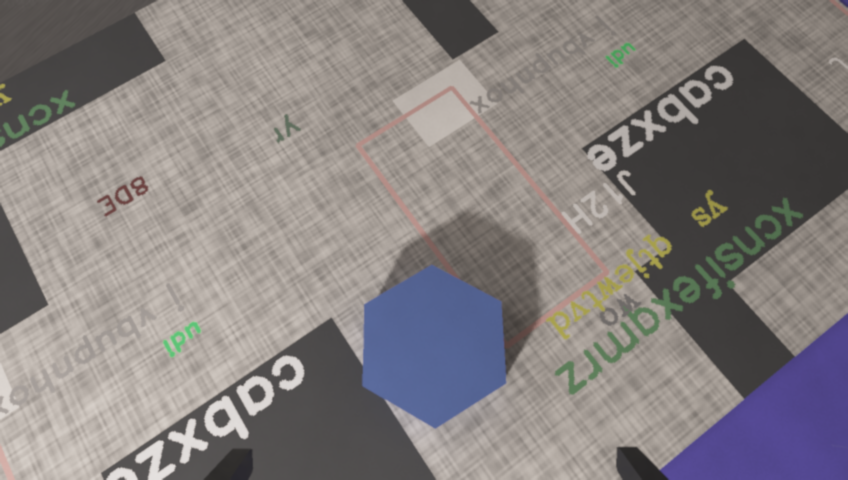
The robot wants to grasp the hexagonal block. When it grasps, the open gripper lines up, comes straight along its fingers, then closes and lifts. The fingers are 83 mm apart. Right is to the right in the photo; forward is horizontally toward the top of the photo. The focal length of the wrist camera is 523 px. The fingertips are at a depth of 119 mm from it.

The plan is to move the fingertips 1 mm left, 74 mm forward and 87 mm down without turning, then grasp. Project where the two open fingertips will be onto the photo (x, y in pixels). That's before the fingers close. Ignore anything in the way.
(334, 256) and (527, 254)

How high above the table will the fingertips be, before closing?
30 mm

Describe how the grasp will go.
The fingers miss it, and close on air.
